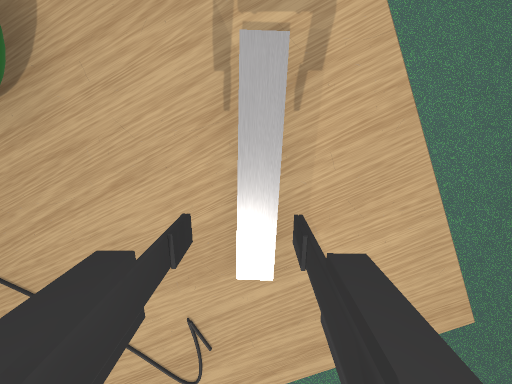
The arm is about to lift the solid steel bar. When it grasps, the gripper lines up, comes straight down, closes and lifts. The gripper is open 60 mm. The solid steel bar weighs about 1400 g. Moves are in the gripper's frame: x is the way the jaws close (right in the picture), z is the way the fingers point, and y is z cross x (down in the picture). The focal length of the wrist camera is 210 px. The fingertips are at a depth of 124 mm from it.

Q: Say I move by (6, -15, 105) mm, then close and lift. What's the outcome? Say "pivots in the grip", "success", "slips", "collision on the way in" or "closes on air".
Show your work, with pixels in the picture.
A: Open fingertips: (227, 172) and (284, 172)
Their height above the table: 9 mm
Way in: clear.
The fingers overlap it by 8 mm from their tips.
Width at the pads: 43 mm
Once gripped, the pads press on it head-on.
Weight: about 1400 g
Center of mass: (258, 172), 1 mm horizontally from the middle of where it's gripped
The pads can hold that.
Answer: success
